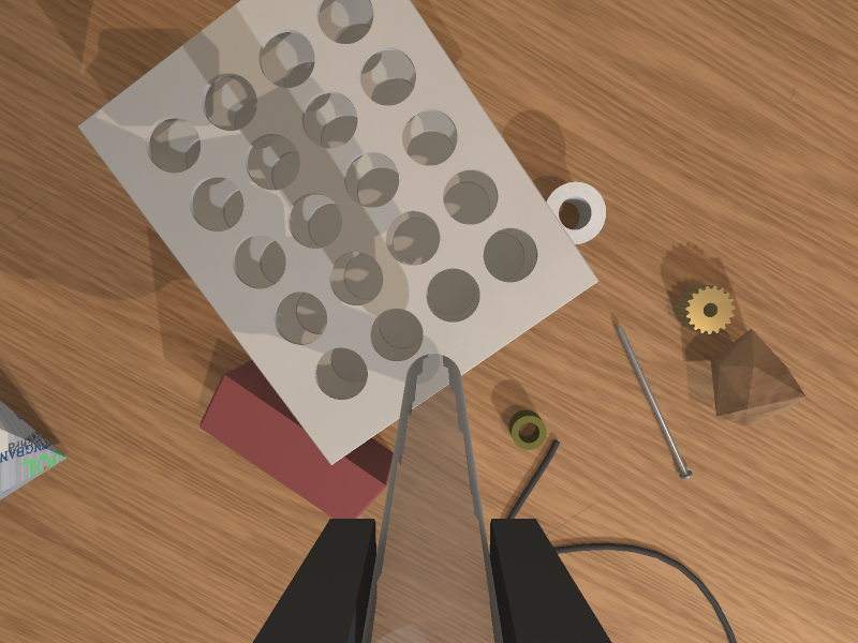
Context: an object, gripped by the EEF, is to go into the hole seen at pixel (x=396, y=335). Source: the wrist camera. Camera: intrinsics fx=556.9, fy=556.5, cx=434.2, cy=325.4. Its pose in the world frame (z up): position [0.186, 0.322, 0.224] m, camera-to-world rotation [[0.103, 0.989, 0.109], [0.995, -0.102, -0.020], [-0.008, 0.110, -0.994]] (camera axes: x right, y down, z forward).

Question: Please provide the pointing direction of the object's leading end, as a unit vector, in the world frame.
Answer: [-0.10, 0.00, -0.99]
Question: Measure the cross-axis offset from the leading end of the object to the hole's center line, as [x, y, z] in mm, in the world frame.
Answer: [-14.2, -12.1, 0.0]
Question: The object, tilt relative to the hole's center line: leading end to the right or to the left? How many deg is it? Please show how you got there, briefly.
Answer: Leading end at (433,379)
50 mm back along its center line: (433,441)
If it were straight, that would be at (431,422)
The difference has a component of 1.7 px to the right
At about 4.11 px/mm, that's 1.7 / 4.11 = 0.4 mm
Its back end leans asin(0.4 / 50) = 0° that way
Answer: 0°
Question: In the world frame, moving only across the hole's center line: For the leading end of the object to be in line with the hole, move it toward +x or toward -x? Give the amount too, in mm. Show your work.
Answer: Move to the right ≈ -13.5 mm, along [0.10, 0.99, 0.00]
Move toward the bottom of the picture ≈ -12.8 mm, along [0.99, -0.10, 0.00]
x: -13.5 × 0.1 + -12.8 × 0.99 = -14.0 mm
Answer: 14.0 mm -x
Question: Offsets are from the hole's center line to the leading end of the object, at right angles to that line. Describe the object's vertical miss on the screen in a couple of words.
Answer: Too far down
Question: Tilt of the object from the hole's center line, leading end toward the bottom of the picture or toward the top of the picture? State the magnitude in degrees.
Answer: 6° up
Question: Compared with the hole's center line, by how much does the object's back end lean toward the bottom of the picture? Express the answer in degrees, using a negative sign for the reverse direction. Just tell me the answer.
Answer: 6
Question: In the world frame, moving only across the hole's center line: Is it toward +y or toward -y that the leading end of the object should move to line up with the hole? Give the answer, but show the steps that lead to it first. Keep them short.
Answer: Move to the right ≈ -13.5 mm, along [0.10, 0.99, 0.00]
Move toward the bottom of the picture ≈ -12.8 mm, along [0.99, -0.10, 0.00]
y: -13.5 × 0.99 + -12.8 × -0.1 = -12.1 mm
Answer: -y
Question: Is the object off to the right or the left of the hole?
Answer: It's off to the right.
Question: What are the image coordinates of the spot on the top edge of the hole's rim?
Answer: (396,308)
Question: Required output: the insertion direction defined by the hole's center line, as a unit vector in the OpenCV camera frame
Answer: [0.01, -0.11, 0.99]
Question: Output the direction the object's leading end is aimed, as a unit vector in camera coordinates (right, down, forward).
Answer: [0.00, -0.21, 0.98]
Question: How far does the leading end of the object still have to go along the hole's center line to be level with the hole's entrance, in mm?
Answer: Hard to tell when looking along the axis: probably 2 to 23 mm. A look from the side would help.
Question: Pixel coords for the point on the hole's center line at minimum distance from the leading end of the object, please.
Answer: (393,341)
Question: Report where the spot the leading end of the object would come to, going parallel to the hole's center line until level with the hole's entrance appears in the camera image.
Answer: (434,370)
